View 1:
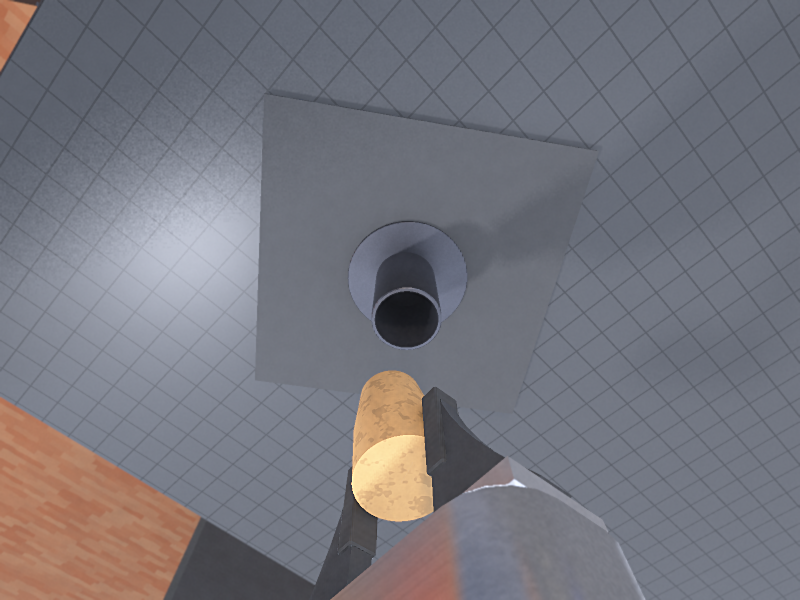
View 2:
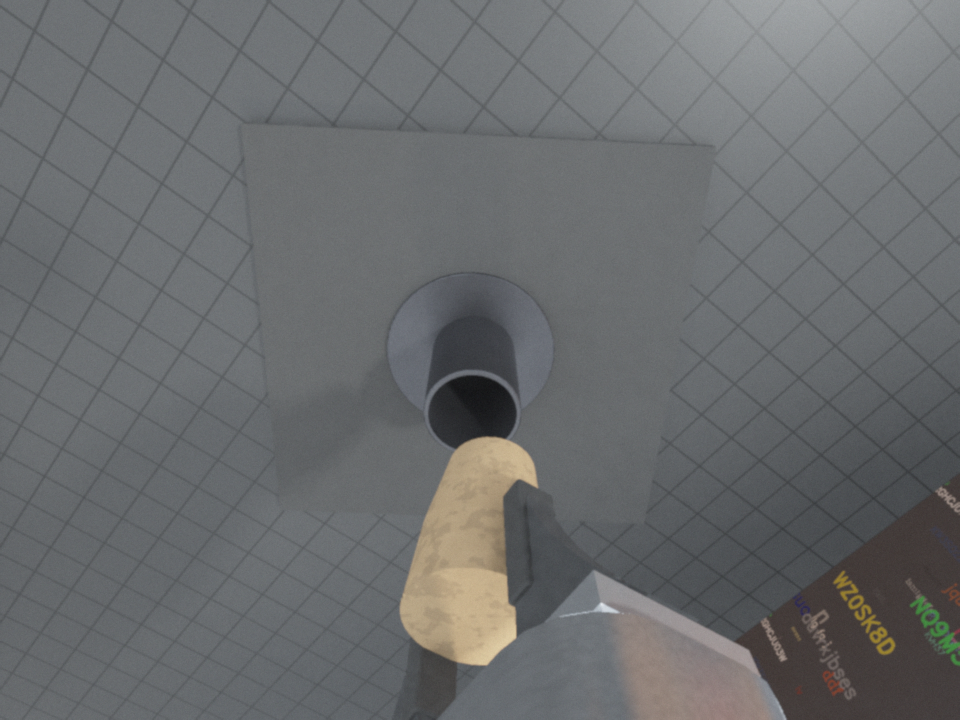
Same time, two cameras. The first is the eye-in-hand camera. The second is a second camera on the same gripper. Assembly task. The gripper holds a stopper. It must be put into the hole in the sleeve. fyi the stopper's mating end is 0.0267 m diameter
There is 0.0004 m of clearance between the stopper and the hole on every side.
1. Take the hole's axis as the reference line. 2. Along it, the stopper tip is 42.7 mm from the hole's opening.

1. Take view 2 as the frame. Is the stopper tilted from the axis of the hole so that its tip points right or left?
right
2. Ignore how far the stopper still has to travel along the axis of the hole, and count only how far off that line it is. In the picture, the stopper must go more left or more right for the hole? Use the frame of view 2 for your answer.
More left
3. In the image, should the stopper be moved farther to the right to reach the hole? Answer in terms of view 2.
No
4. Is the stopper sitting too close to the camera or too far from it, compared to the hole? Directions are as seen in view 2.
Too close
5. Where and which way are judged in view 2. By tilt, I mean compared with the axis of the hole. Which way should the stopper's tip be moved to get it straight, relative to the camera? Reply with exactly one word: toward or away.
away
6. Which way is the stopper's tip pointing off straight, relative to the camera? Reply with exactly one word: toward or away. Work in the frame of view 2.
toward
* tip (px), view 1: (390, 397)
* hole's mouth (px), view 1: (406, 320)
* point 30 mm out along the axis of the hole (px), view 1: (407, 357)
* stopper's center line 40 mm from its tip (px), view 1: (403, 474)
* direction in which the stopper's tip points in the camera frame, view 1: [-0.11, -0.33, 0.94]
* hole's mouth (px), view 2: (472, 414)
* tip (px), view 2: (491, 471)
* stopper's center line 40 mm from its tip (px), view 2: (474, 610)
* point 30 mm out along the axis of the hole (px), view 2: (471, 471)
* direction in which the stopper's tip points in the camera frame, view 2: [0.10, -0.52, 0.85]
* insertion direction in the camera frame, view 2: [0.00, -0.43, 0.90]
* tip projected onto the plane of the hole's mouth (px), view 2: (489, 389)
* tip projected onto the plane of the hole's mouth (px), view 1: (392, 336)
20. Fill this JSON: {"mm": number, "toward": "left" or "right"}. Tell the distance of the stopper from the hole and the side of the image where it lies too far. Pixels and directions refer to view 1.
{"mm": 6.1, "toward": "left"}
